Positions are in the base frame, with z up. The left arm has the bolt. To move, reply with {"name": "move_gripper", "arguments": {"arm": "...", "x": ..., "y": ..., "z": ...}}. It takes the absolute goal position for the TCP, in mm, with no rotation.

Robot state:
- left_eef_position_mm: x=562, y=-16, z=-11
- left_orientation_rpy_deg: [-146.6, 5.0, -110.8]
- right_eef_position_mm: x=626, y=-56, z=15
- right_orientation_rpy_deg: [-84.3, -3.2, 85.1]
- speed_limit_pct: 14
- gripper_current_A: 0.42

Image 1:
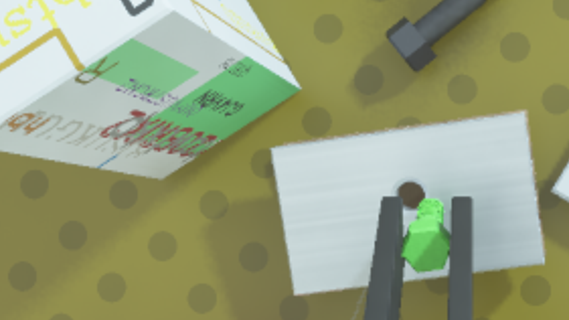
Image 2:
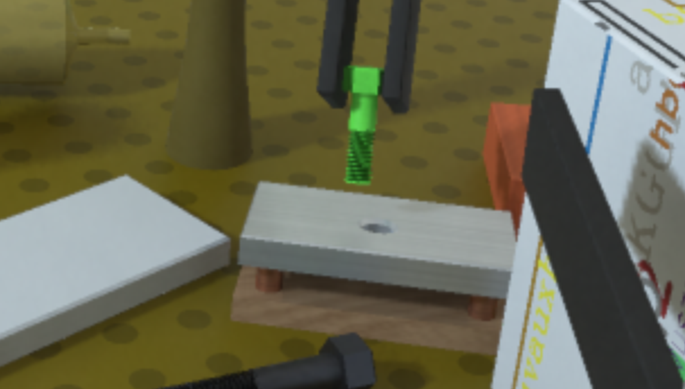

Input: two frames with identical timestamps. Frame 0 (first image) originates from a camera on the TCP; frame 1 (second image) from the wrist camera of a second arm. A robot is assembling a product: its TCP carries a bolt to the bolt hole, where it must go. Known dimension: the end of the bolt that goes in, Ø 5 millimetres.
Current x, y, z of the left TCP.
x=562, y=-16, z=-11
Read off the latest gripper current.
0.42 A
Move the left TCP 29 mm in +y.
{"name": "move_gripper", "arguments": {"arm": "left", "x": 562, "y": 13, "z": -11}}
